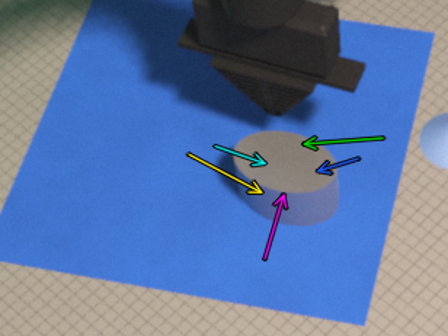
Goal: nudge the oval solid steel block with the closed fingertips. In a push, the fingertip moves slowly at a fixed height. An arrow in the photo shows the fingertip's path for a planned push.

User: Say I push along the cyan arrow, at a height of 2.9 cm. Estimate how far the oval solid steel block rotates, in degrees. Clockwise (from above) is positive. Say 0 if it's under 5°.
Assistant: 0
